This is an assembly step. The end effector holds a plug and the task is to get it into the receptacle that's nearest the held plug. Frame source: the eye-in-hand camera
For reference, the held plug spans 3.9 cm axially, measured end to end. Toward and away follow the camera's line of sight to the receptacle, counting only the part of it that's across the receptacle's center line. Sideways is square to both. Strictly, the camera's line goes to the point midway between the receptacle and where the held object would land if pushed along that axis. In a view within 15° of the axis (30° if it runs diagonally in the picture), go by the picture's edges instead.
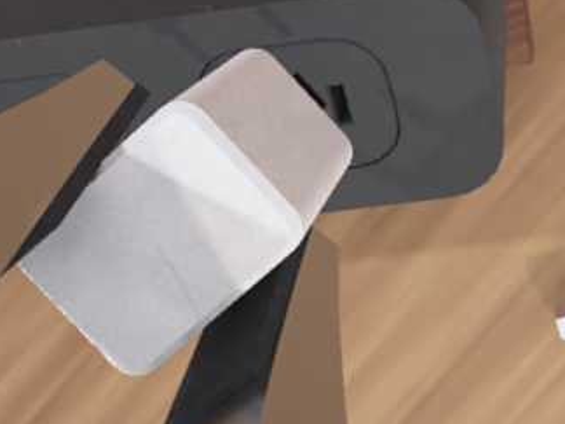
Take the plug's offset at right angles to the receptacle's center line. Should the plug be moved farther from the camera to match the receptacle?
Yes
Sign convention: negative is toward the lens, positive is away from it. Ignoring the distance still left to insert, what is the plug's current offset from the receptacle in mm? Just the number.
-4.4
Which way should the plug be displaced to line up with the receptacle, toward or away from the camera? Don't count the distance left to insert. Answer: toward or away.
away
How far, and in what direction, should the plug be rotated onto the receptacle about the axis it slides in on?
33 degrees clockwise
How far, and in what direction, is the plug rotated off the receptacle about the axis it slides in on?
33 degrees counterclockwise
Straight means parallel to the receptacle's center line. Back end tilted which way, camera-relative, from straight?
Toward the camera.
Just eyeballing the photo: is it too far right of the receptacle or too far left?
It's too far left.
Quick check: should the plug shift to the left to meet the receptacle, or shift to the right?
It should shift to the right.
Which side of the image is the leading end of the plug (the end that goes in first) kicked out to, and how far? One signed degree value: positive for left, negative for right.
-9°
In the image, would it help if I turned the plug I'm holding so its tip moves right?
No
